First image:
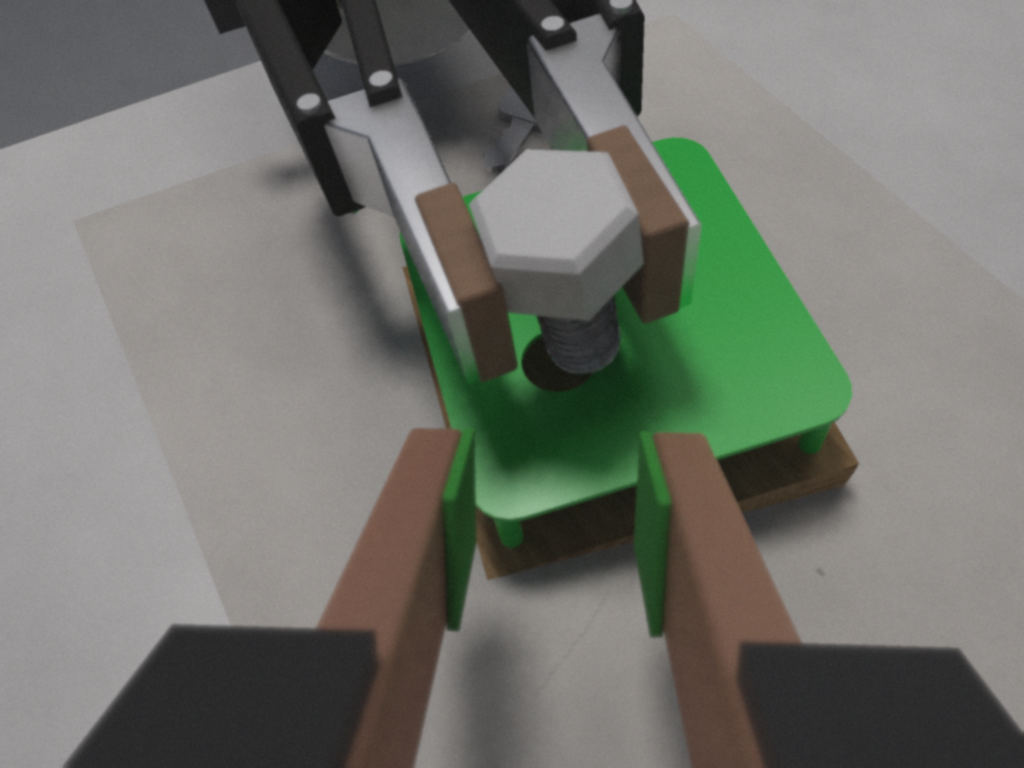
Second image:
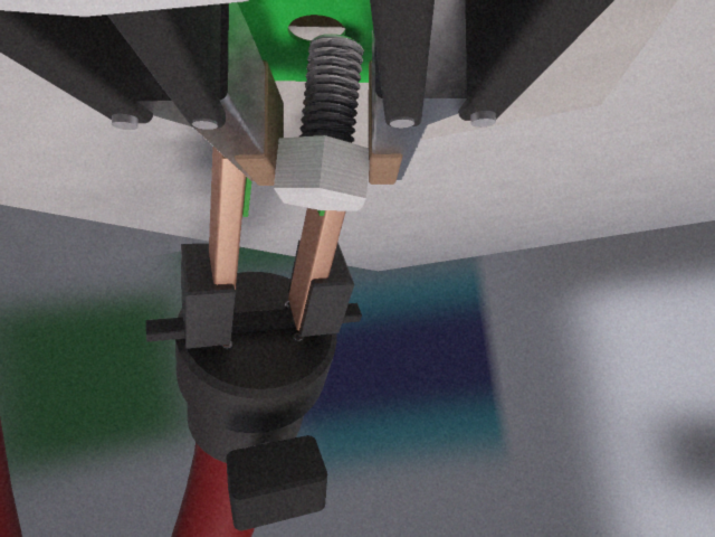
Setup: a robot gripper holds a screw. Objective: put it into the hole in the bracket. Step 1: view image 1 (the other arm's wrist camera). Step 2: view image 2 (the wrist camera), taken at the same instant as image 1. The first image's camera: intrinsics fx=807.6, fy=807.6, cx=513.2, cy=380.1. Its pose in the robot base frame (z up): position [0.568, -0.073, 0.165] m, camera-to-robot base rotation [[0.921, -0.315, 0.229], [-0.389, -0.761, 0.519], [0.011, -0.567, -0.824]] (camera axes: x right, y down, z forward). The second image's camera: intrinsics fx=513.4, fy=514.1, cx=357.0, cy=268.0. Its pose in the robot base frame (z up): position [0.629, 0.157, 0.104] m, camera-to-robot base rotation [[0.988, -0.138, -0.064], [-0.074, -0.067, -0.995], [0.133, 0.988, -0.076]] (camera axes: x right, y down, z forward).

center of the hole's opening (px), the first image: [558, 359]
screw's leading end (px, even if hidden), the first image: [584, 342]
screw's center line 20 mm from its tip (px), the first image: [571, 289]
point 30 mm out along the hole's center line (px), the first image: [547, 268]
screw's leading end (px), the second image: [336, 46]
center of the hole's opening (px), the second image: [316, 31]
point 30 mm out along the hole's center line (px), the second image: [316, 133]
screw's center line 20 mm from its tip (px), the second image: [329, 115]
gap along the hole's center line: 0.42 cm
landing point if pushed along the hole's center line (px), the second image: [336, 32]
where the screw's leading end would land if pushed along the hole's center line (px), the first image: [584, 354]
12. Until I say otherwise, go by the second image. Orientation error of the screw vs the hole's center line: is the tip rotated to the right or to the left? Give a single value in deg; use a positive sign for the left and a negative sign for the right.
-6
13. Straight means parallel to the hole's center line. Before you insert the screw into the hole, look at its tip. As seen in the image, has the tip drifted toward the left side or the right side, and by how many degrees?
The right side, 6 degrees
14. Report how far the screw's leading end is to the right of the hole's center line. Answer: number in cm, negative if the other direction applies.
0.57
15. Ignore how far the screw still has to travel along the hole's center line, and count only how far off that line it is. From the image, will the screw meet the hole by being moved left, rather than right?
Yes
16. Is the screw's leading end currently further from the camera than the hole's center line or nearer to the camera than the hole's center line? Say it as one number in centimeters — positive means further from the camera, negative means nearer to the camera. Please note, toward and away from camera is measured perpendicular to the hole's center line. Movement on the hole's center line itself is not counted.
0.05
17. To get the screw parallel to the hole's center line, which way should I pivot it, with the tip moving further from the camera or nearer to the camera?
further
